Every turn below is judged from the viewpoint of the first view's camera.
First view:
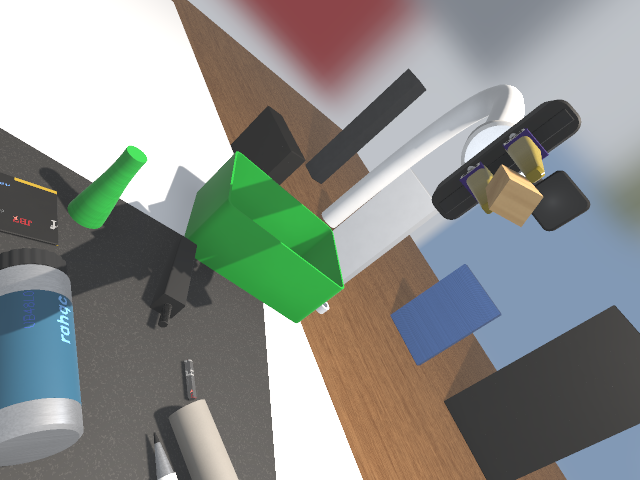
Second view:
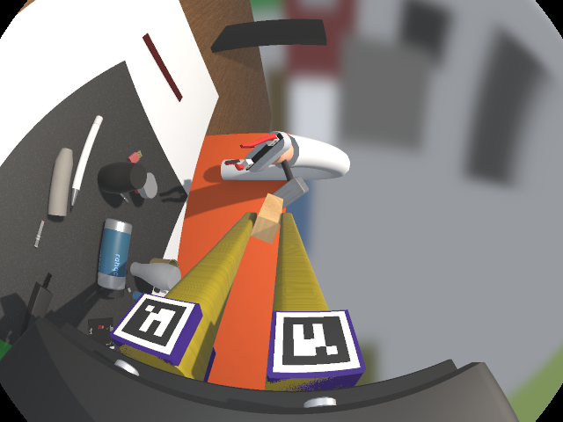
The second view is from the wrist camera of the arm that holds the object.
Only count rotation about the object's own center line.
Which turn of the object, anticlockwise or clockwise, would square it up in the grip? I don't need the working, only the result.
Clockwise

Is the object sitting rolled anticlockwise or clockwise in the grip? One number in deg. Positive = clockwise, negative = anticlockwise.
-21
